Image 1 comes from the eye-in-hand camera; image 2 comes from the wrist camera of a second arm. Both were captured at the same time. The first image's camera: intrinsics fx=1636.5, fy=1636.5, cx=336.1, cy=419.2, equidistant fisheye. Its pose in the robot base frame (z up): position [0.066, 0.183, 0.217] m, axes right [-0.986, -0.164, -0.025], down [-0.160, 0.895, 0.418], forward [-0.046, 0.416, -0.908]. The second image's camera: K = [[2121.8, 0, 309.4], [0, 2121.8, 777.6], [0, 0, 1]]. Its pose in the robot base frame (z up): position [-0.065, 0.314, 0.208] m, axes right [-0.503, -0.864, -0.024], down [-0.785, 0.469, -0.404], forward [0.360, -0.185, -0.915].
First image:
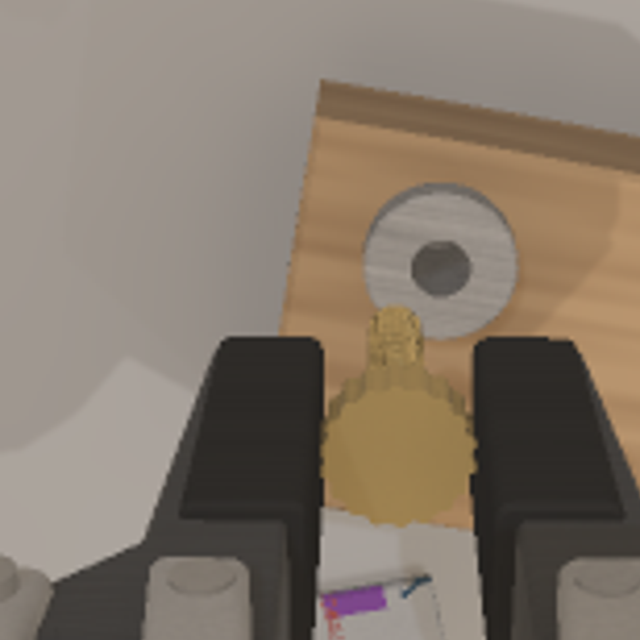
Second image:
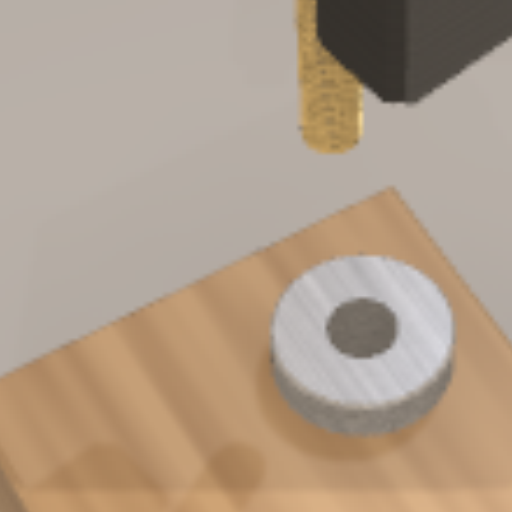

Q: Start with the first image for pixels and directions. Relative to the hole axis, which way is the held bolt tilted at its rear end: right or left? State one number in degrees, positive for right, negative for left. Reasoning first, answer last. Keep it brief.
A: Tip at (395, 329)
30 mm back along its center line: (397, 448)
If it were straight, that would be at (397, 448)
The difference has a component of 0.0 px right
At about 10.81 px/mm, that's 0.0 / 10.81 = 0.0 mm
Its rear end leans asin(0.0 / 30) = 0° that way
=> 0
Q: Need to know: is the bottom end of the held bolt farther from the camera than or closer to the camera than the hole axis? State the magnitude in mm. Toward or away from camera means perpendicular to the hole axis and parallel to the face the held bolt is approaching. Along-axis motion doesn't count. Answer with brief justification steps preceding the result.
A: The first image: tip at (395, 329), hole at (441, 268)
The second image: tip at (332, 131), hole at (362, 328)
Let g be the gap along the axis, d the offset away from the first image's camera, and s the offset to the right in the first image
s ≈ -5.7 mm
In the first image it looks 6.0 mm out along the axis: 0.33 g + 0.94 d + 0.04 s = 6.0
In the second image it looks 18.0 mm out along the axis: 0.58 g - 0.57 d - 0.58 s = 18.0
Solving: g = 23.7 mm, d = -1.7 mm
=> Closer, 1.7 mm
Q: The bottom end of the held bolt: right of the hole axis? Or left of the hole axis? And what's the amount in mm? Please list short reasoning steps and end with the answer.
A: Tip at (395, 329), hole at (441, 268)
Gap along the axis ≈ 23.5 mm
Pushed straight in, it lands at (393, 258)
Its miss has a component of 46.7 px left
Scale that way ≈ 8.14 px/mm
Offset = 46.7 / 8.14 = 5.7 mm
=> Left, 5.7 mm
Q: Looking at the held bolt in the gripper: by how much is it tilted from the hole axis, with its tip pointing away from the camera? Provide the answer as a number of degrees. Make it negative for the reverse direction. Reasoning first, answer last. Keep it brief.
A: If it were straight, the held bolt would be seen about 22° from end-on
It's seen about 22° from end-on
Its rear end leans 22 - 22 = 0°
=> 0
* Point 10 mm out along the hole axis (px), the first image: (444, 297)
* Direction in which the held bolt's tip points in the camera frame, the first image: [0.02, -0.42, 0.91]
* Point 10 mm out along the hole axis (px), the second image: (362, 267)
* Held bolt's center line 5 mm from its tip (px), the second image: (331, 93)
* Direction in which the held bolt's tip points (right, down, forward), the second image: [0.02, 0.40, 0.91]
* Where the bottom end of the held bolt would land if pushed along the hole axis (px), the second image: (335, 286)
